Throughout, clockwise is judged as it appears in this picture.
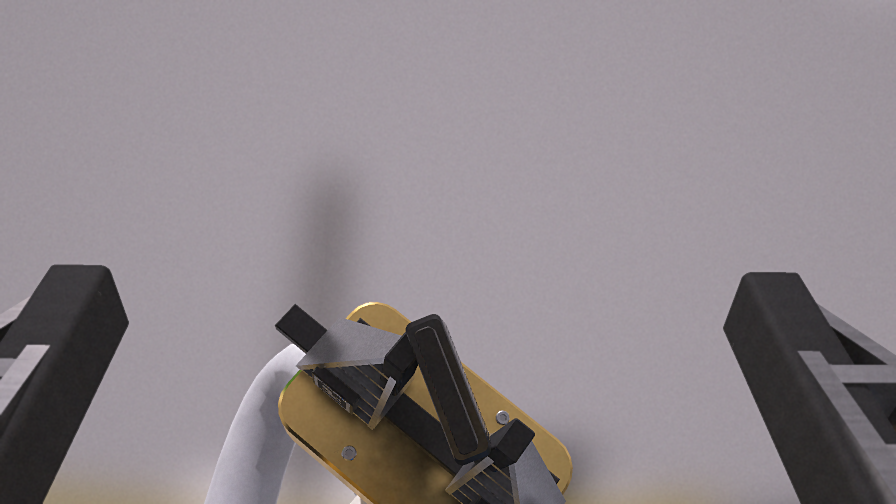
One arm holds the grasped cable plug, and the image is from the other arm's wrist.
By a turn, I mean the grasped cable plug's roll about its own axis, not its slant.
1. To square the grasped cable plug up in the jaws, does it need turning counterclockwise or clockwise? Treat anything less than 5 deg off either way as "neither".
Counterclockwise
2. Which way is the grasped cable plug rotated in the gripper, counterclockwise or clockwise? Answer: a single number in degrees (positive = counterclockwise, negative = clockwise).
-30
